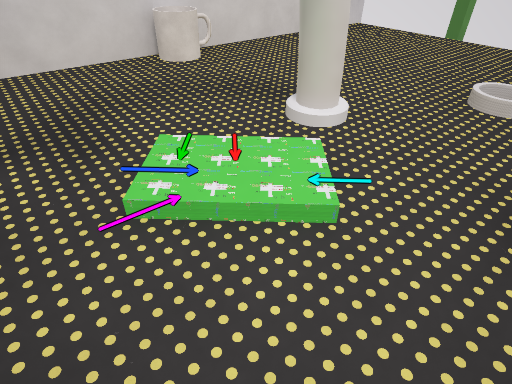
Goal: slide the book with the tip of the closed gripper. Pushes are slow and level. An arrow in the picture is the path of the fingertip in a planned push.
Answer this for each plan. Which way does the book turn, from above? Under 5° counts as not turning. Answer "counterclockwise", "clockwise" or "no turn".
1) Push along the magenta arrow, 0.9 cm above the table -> clockwise
